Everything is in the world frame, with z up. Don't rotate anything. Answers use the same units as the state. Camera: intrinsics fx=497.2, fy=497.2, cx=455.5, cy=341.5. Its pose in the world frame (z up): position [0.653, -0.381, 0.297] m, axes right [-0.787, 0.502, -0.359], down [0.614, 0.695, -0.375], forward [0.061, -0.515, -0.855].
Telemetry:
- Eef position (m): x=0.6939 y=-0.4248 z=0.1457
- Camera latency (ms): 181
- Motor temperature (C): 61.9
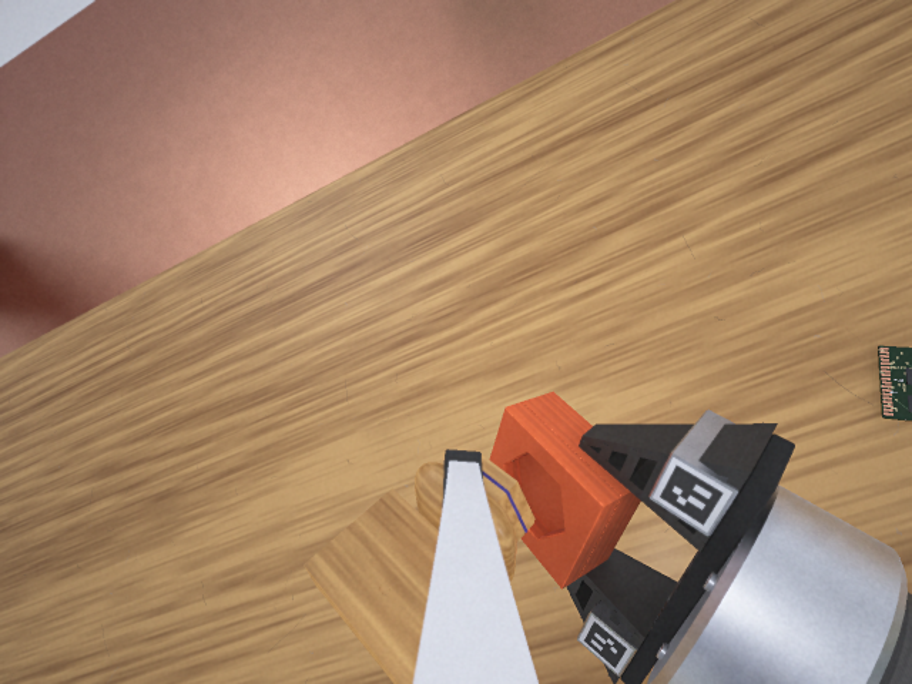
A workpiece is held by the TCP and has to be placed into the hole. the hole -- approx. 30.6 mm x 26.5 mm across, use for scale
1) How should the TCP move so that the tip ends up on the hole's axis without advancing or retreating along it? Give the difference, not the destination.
x=0.0039 y=0.0049 z=-0.0040
